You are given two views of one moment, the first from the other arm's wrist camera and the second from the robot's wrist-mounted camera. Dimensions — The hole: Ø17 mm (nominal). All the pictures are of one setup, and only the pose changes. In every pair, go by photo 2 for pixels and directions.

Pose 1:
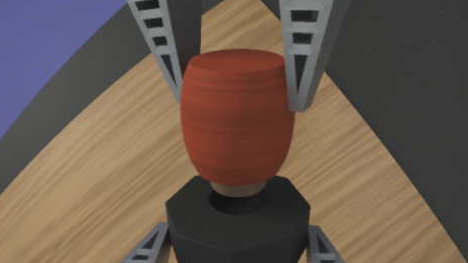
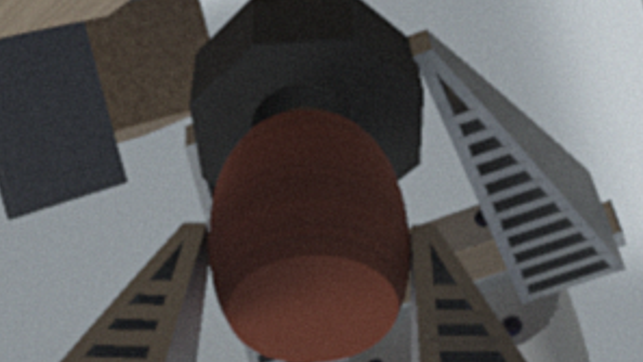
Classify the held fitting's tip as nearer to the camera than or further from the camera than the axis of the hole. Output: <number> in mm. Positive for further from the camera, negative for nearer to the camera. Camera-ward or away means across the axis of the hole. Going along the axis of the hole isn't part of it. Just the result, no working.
0

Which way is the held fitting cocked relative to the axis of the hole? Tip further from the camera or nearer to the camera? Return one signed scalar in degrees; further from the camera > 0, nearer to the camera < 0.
0

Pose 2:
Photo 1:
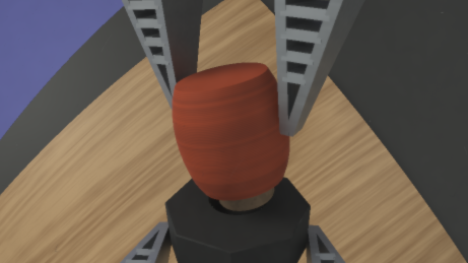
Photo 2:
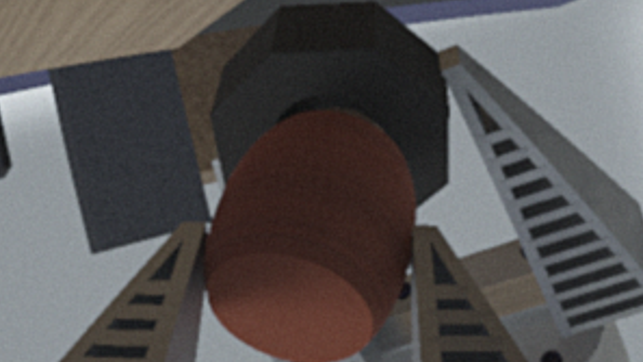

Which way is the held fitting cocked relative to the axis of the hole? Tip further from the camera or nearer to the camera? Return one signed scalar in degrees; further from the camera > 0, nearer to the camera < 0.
-4
